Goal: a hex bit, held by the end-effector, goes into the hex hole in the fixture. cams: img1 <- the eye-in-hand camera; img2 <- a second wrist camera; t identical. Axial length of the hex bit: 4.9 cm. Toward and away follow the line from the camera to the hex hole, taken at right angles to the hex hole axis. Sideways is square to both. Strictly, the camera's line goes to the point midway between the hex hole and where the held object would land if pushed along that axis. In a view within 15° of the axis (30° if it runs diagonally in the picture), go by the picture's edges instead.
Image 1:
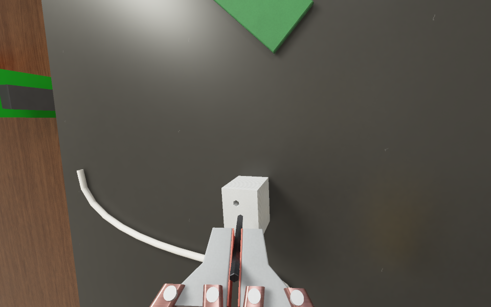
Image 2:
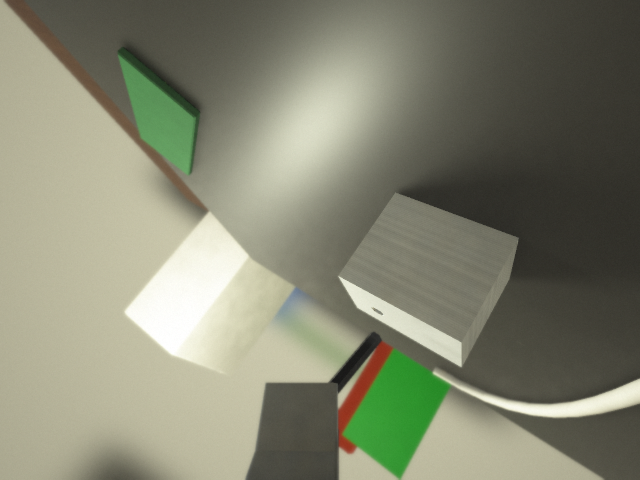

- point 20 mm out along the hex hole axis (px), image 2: (340, 371)

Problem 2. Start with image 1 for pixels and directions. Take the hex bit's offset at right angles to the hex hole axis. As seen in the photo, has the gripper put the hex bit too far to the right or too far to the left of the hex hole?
It has put it too far to the right.

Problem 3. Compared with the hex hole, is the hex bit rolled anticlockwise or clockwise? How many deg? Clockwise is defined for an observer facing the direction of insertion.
Can't tell exactly from this view: probably between 20° clockwise and 20° anticlockwise. A closer look or another angle would help.
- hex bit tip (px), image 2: (376, 336)

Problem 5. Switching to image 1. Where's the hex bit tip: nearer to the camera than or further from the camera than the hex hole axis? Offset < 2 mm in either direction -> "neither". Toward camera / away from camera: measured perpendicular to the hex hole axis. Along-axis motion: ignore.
neither

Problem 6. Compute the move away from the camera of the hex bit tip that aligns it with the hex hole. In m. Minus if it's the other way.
-0.0004

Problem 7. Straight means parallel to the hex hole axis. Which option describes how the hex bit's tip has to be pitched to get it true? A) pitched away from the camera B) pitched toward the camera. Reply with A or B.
B

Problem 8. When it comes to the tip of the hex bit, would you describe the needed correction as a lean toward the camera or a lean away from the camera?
Toward
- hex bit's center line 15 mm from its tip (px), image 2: (342, 377)
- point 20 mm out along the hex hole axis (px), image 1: (222, 217)
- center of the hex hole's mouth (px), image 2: (377, 311)
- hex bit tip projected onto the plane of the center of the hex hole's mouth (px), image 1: (244, 212)

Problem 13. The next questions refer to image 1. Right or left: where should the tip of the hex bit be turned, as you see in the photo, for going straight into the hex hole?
right

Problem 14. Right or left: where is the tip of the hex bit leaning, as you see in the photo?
left
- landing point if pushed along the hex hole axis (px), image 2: (390, 313)
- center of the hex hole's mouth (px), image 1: (236, 203)
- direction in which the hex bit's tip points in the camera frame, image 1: [0.02, -0.12, 0.99]
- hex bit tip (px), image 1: (240, 217)
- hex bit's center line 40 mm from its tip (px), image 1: (235, 260)
